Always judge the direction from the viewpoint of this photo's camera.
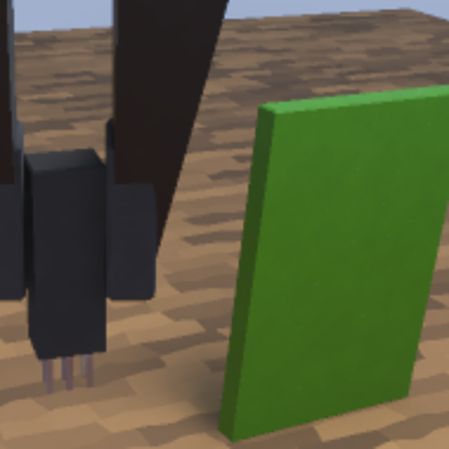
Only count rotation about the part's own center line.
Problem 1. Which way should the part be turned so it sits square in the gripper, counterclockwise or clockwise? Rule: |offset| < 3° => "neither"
clockwise
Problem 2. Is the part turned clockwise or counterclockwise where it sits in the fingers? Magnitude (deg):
13° counterclockwise
